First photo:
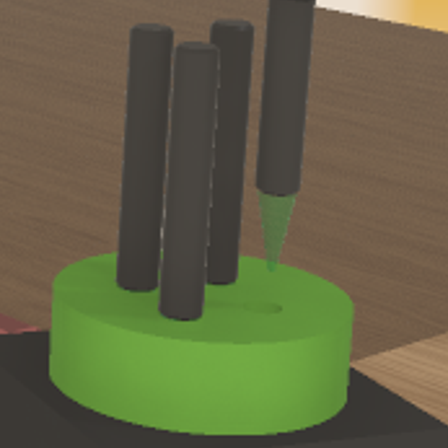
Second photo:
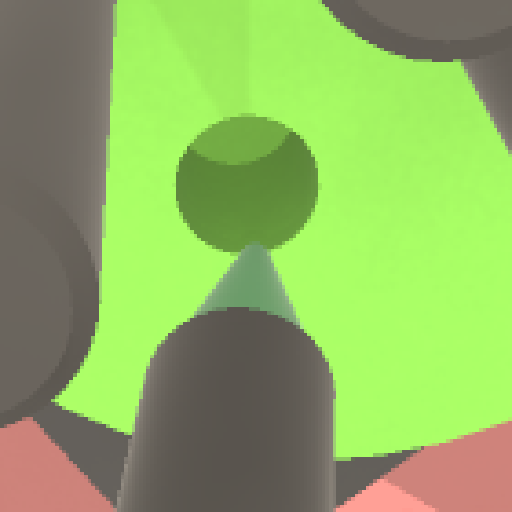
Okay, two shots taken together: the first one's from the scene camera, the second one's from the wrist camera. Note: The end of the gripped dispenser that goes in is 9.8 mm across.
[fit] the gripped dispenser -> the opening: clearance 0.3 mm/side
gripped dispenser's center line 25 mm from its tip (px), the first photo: (278, 179)
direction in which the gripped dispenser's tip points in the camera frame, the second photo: [0.09, -0.46, 0.88]
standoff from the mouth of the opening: 10.3 mm
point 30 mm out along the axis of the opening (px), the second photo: (269, 343)
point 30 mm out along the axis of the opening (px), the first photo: (269, 196)
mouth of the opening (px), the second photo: (246, 186)
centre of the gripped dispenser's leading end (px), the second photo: (255, 256)

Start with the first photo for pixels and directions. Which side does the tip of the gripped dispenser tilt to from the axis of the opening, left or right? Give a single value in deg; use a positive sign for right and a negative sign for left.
0
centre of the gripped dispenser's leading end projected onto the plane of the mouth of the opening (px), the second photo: (248, 208)
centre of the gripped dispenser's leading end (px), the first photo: (271, 270)

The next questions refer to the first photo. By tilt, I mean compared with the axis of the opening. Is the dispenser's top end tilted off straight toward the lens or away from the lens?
Toward the lens, 5 degrees.
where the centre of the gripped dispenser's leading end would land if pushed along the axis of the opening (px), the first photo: (268, 308)
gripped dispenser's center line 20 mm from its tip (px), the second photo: (241, 375)
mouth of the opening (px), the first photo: (261, 307)

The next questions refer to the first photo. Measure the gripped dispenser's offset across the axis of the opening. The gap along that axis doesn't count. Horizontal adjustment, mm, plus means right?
-1.7 mm

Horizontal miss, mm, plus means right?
1.7 mm

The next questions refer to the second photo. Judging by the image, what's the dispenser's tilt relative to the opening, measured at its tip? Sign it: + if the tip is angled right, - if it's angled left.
5°

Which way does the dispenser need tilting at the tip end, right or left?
Left

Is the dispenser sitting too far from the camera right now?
Yes
